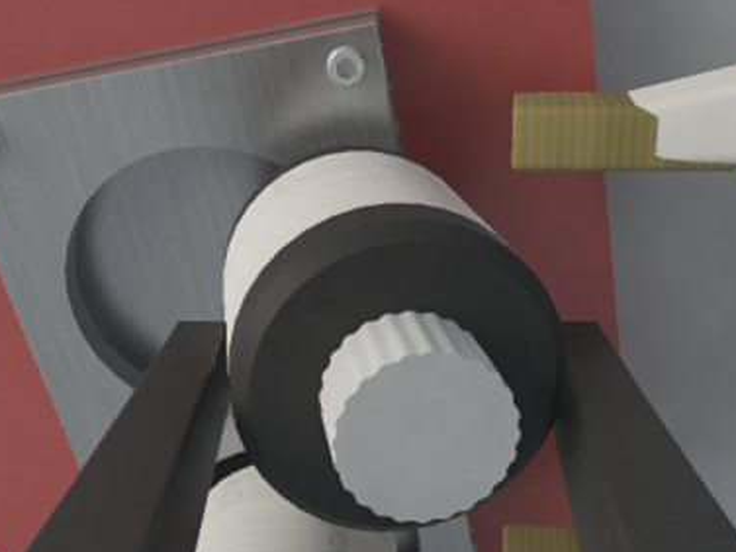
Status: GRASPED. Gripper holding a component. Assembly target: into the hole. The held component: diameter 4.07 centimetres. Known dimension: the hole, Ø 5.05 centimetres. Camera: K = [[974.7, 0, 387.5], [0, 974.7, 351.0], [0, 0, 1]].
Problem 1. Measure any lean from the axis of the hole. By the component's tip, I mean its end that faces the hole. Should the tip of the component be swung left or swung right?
It should be swung right.
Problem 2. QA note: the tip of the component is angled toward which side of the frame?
Left
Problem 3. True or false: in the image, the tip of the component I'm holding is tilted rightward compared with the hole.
False
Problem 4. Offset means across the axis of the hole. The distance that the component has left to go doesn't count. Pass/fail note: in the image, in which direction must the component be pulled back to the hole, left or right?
Left
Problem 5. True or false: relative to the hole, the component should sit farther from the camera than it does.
True
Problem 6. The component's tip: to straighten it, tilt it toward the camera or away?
Toward, by 8°.
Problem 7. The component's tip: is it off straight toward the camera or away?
Away, by 8°.
